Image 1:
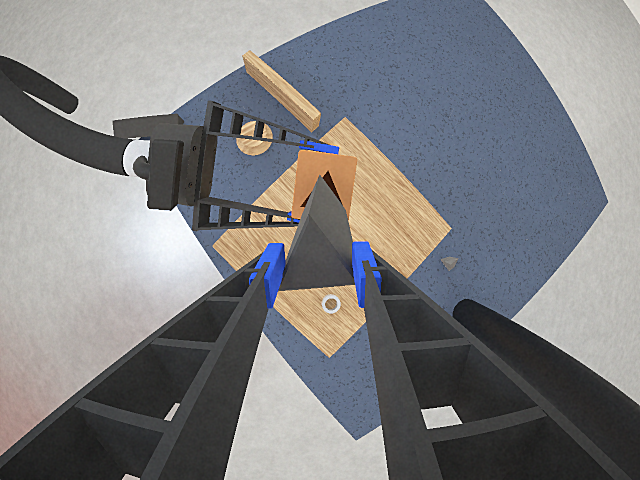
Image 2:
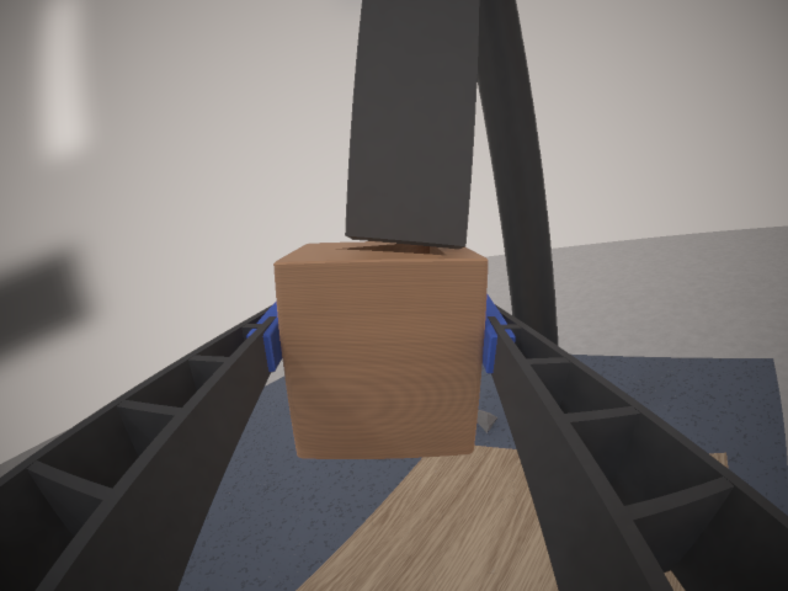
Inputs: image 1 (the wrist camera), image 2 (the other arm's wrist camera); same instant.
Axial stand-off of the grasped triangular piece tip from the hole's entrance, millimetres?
2.3 mm
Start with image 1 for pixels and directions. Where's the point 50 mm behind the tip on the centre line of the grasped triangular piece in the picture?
[320, 213]
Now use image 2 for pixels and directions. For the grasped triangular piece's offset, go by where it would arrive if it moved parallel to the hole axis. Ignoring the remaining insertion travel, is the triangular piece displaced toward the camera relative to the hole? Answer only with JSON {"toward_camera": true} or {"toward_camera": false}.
{"toward_camera": true}
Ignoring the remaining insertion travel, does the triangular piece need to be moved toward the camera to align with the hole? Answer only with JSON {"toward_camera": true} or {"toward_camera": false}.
{"toward_camera": false}
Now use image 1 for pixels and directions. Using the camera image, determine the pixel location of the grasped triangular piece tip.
[322, 199]
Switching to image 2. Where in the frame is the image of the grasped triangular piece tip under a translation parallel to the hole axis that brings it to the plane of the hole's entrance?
[410, 248]
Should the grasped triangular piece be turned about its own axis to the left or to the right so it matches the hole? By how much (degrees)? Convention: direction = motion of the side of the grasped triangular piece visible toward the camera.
left, 13°
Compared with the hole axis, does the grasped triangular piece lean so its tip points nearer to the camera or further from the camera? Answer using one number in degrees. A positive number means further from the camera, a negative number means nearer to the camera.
1
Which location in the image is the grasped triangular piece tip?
[410, 241]
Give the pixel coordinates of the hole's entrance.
[403, 247]
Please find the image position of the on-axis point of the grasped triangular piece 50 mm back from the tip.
[420, 89]
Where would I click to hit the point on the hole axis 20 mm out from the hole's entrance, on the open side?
[402, 186]
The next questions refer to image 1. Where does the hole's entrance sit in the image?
[324, 196]
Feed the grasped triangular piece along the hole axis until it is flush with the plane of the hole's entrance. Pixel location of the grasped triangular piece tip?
[322, 198]
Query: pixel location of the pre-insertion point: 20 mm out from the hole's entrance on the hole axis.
[324, 199]
